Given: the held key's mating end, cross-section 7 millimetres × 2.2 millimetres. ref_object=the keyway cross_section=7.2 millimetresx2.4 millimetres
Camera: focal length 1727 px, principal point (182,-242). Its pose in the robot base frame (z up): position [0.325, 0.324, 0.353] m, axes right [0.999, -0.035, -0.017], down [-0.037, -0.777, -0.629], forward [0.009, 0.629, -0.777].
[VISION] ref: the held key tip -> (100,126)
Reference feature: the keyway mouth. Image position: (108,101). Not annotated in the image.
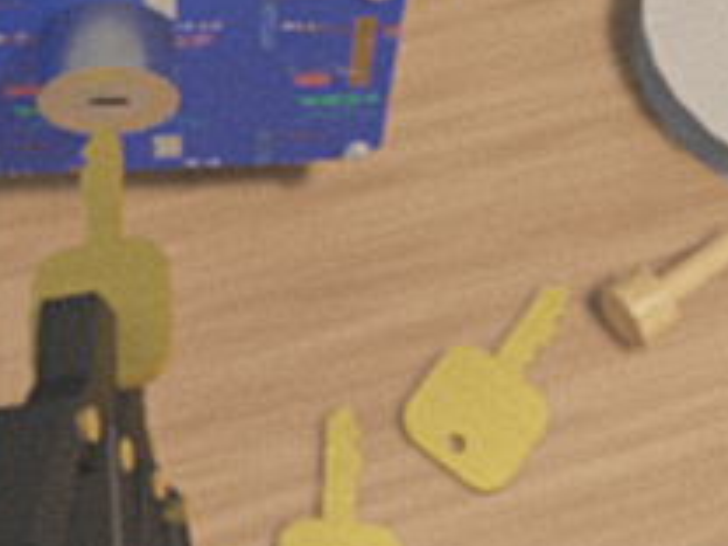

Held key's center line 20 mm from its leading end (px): (100,234)
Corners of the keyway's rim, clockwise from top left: (87,98), (128,97), (129,103), (88,105)
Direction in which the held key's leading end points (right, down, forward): [-0.03, -0.78, 0.63]
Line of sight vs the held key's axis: 63°
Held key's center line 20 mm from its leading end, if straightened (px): (100,234)
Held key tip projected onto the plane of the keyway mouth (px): (100,108)

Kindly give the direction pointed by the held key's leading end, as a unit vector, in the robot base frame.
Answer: [0.00, 1.00, 0.00]

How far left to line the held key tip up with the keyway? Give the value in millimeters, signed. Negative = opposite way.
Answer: -1.4

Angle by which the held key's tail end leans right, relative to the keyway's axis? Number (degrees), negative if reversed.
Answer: 0

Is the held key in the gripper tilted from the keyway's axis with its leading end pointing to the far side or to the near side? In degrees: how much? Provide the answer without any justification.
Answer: 0°

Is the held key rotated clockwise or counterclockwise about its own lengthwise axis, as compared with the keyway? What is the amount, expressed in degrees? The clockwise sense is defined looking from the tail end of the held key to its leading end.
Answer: Unclear from this view: probably between 11° counterclockwise and 52° counterclockwise. I'd look again from closer, or from another side.

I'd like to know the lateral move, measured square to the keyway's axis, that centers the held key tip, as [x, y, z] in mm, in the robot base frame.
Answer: [1.5, 0.0, 2.7]

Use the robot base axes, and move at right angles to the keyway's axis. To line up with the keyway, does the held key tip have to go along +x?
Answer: Yes
